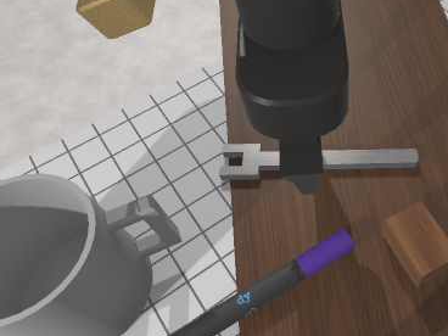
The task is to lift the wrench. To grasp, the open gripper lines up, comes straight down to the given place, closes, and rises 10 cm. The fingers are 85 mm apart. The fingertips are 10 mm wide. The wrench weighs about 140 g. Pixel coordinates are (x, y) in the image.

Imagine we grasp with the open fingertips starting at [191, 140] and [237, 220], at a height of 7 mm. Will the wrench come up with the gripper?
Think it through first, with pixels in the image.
Way in: clear.
Between the pads: nothing. They close 1 mm to the side of it.
Answer: No
